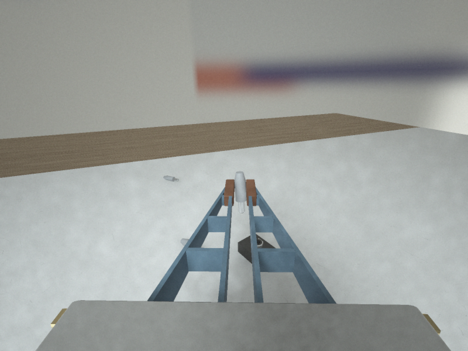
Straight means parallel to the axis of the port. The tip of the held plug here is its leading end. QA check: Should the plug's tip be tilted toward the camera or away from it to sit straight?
The tip should be tilted 5° away from the camera.

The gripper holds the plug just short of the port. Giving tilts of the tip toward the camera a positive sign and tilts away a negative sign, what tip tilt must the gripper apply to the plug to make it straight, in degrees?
-5°

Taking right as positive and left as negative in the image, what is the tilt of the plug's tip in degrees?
3°

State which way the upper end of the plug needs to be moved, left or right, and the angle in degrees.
Right, 3 degrees

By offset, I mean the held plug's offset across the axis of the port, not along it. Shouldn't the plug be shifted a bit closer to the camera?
No

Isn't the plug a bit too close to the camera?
Yes

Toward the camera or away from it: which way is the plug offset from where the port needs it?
Toward

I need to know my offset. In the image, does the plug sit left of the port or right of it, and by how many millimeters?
Left of it, 15 mm

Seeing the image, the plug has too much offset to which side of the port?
The left

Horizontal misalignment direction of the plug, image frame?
left
